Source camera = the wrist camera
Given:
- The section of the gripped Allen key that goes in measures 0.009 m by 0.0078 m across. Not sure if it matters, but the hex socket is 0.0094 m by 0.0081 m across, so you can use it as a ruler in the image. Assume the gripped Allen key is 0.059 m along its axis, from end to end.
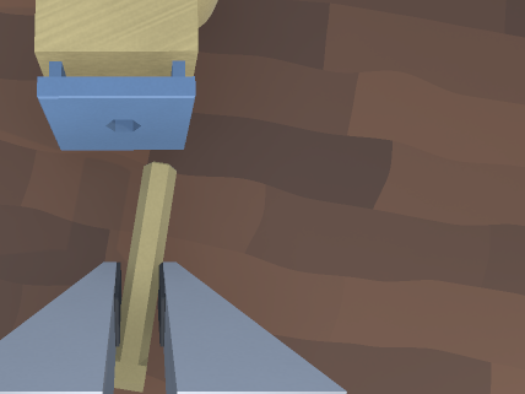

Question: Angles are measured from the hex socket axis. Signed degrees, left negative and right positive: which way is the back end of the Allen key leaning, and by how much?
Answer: -9°
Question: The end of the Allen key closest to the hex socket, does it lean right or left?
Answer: It leans right.
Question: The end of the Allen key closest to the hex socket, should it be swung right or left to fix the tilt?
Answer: It should be swung left.
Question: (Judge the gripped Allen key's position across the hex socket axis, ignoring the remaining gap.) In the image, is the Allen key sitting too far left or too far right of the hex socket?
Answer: Right
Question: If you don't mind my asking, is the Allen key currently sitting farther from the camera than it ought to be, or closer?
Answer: farther
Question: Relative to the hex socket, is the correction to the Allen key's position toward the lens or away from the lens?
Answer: Toward the lens
